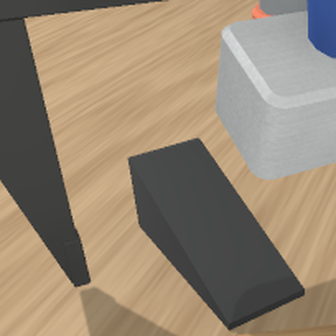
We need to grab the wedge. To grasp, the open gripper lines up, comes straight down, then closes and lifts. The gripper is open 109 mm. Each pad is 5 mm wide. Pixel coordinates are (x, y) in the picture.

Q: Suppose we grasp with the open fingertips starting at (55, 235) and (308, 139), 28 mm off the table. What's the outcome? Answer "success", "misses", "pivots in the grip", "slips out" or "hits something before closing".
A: misses
